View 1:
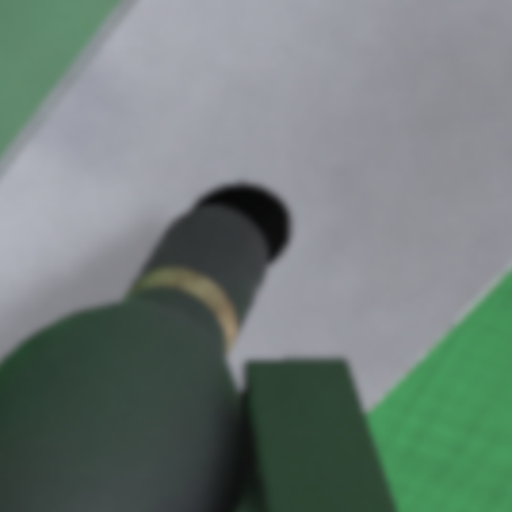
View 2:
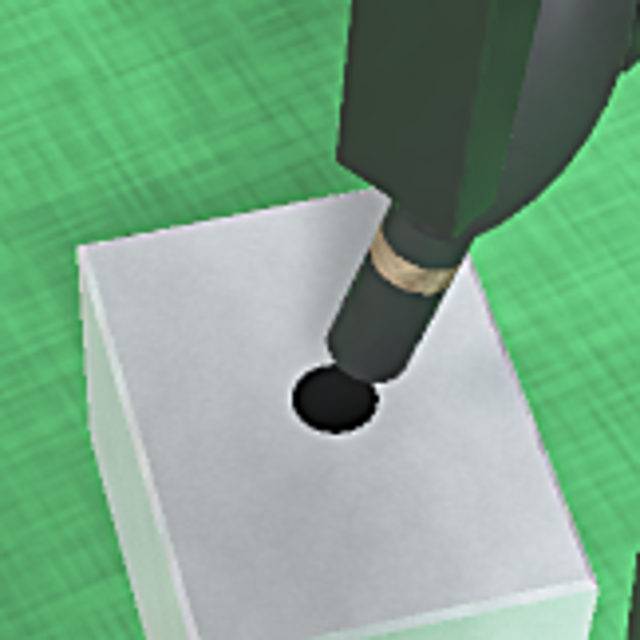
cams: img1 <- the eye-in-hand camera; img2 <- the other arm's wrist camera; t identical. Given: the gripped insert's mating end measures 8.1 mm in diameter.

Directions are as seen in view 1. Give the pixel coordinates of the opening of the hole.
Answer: (238, 230)
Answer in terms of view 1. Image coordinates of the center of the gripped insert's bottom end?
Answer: (213, 257)
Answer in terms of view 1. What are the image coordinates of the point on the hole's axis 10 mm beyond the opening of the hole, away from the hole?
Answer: (247, 304)
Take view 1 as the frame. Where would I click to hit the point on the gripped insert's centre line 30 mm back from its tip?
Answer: (109, 447)
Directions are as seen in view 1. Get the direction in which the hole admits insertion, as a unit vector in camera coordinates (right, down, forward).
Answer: [-0.01, -0.64, 0.77]
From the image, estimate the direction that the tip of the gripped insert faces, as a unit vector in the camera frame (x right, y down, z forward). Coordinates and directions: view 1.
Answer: [0.26, -0.48, 0.84]
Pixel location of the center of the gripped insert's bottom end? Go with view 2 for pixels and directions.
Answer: (365, 352)
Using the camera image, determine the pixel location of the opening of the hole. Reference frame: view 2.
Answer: (335, 398)
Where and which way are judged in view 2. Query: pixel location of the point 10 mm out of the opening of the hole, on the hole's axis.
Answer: (339, 332)
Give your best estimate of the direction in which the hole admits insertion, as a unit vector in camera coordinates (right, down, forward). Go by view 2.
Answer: [0.04, 0.50, 0.87]
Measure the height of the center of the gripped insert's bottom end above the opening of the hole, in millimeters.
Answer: 6 mm
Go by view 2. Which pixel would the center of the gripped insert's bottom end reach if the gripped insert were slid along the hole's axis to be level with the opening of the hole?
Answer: (362, 392)
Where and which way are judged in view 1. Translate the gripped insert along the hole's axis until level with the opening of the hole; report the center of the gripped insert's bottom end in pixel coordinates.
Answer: (209, 212)
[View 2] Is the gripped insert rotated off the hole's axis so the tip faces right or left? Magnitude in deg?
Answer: left, 17 degrees
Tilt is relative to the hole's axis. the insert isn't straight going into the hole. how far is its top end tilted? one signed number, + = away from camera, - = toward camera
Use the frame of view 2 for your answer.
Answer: +7°
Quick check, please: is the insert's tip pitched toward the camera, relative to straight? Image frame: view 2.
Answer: Yes
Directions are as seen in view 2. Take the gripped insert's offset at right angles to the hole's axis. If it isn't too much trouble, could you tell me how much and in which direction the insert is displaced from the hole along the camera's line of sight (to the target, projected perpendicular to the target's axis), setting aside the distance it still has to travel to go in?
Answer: 1 mm away from the camera
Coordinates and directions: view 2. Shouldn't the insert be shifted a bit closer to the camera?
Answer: Yes
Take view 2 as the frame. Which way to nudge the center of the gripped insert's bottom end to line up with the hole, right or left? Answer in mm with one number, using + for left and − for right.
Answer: 3
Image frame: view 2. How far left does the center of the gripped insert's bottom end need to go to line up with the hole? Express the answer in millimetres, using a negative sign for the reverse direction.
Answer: 3
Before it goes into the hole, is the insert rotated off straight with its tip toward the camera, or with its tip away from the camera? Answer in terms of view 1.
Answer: It's rotated with its tip away from the camera.
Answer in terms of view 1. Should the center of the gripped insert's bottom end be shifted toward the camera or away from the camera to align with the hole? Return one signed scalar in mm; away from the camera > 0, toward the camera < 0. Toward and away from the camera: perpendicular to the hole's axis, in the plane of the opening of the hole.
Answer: 2
